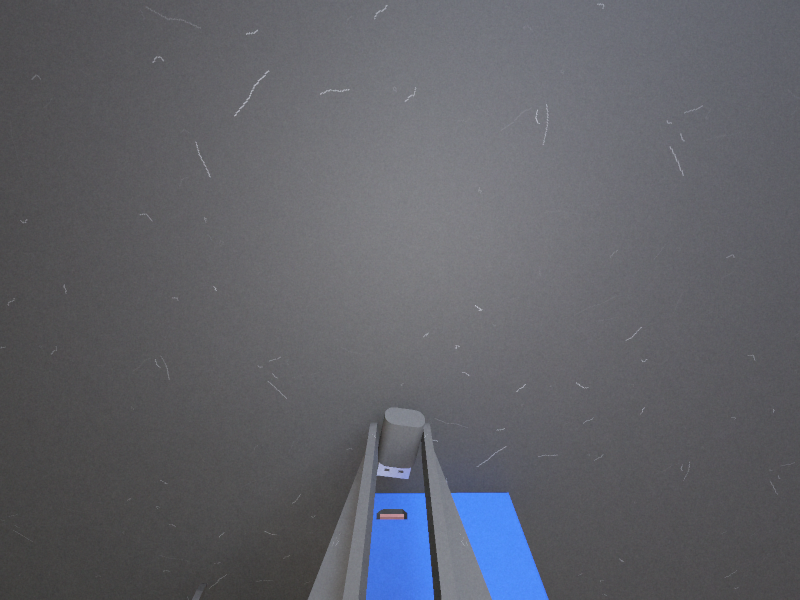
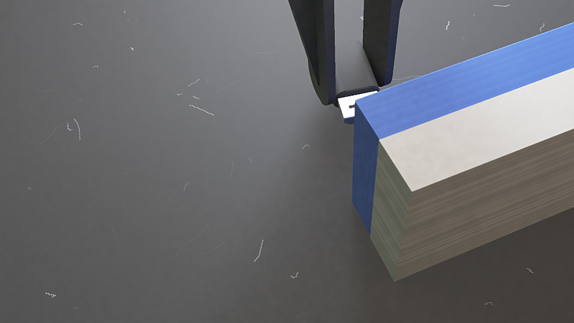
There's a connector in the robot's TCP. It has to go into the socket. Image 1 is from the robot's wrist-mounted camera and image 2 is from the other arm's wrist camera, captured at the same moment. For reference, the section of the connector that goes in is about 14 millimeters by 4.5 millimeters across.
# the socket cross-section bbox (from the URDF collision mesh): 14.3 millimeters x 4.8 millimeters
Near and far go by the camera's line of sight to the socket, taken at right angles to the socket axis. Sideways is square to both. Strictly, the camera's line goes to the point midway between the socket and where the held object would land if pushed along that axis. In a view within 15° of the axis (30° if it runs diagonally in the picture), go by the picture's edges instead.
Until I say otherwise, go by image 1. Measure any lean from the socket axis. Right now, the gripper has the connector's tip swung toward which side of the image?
Left

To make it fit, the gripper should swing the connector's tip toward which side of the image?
Right

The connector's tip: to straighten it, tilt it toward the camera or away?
Toward, by 4.1°.

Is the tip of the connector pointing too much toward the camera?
No

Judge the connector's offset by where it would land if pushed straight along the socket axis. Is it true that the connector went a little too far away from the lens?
Yes

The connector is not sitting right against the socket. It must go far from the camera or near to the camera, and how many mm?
Near to the camera, by 2.1 mm.

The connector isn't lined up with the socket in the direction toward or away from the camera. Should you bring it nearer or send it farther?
Nearer

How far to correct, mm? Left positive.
0.7 mm

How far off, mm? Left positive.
-0.7 mm
